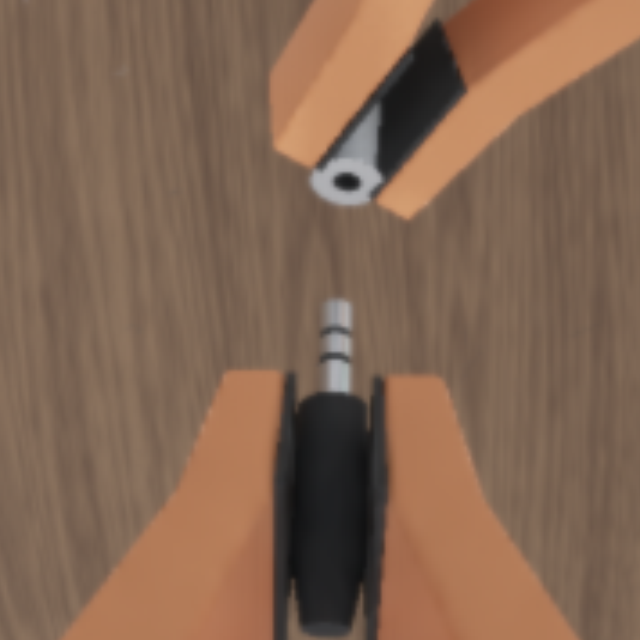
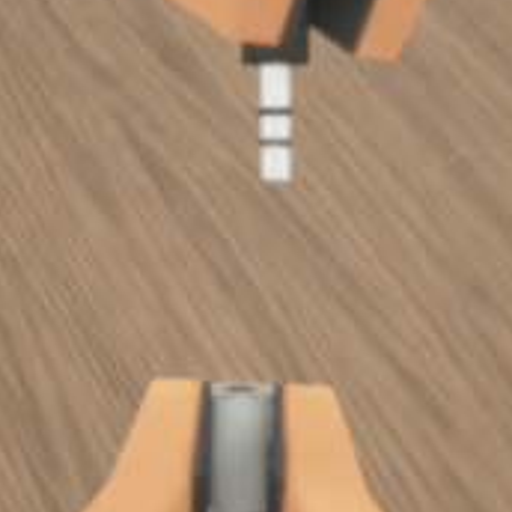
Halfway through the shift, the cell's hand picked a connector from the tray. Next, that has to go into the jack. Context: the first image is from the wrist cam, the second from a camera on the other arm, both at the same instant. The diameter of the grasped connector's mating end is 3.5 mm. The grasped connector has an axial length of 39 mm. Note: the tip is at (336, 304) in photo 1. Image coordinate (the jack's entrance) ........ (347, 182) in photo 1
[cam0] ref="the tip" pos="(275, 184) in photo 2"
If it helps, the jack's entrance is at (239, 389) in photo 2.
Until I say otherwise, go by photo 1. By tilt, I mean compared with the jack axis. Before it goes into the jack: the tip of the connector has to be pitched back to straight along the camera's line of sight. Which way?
Toward the lens
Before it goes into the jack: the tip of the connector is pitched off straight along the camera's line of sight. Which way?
Away from the lens
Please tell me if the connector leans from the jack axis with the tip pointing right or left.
Left
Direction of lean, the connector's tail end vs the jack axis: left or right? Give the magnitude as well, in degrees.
2 deg right
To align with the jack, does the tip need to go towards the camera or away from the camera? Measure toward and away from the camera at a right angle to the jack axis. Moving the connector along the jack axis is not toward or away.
Away
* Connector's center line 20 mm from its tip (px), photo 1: (331, 458)
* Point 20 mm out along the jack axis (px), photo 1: (336, 304)
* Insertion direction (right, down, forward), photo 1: [0.07, -0.90, 0.44]
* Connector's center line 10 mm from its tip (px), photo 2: (275, 96)
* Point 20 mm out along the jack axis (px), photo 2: (241, 226)
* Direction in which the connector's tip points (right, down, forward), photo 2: [0.00, 0.96, 0.29]
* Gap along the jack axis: 25 mm
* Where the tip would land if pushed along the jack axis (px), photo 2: (272, 399)
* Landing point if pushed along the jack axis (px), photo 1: (350, 146)
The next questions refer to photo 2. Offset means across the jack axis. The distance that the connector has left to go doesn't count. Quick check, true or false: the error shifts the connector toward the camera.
True
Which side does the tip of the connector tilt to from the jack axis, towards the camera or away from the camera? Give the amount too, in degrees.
3 deg away
